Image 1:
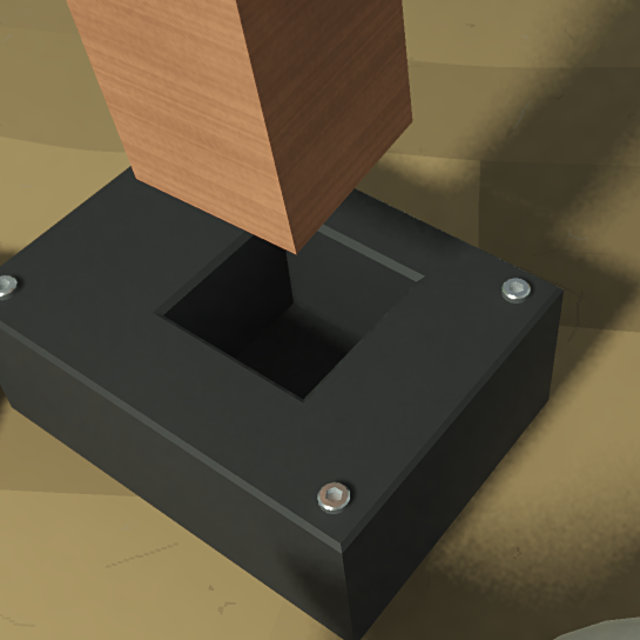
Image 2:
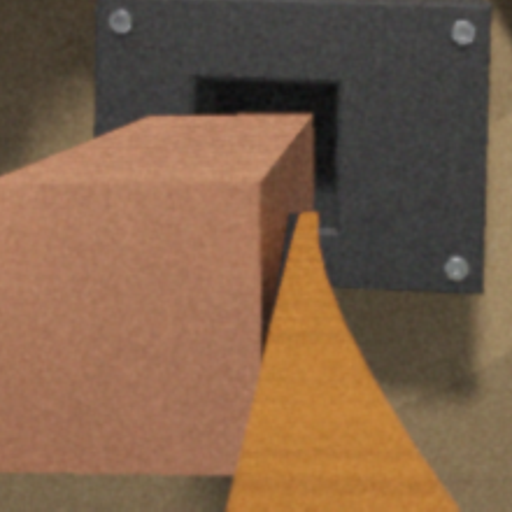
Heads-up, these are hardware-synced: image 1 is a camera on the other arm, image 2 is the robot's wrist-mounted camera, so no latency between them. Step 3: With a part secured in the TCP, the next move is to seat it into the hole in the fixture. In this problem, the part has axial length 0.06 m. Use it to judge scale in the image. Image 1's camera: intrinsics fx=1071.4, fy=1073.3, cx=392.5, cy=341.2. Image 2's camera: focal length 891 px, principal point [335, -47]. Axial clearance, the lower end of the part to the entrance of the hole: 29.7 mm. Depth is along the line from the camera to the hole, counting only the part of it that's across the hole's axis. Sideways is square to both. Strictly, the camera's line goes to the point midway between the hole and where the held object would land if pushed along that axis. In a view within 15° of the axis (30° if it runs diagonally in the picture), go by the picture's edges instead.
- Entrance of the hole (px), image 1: [290, 294]
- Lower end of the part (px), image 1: [275, 149]
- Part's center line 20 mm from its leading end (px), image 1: [247, 29]
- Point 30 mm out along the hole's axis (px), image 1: [267, 145]
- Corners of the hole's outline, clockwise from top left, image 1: [161, 311], [279, 207], [416, 277], [302, 395]
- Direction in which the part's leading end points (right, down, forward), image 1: [0.08, 0.58, 0.81]
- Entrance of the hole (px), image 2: [264, 154]
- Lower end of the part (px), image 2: [230, 199]
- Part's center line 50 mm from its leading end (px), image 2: [149, 293]
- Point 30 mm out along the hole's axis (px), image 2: [238, 199]
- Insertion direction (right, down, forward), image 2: [0.06, -0.02, 1.00]
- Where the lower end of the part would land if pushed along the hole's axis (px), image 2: [257, 155]
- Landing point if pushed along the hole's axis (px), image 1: [296, 297]

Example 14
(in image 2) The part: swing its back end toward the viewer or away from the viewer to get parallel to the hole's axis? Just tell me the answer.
Away

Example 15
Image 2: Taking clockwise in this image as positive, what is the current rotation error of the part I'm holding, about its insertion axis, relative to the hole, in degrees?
-3°

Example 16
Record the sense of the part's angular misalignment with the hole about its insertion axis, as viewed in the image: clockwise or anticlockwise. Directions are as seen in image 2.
anticlockwise

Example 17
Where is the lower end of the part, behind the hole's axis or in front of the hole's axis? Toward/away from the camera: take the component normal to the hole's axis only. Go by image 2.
Behind

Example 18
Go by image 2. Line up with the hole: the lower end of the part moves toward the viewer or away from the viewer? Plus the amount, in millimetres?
Toward, 1 mm
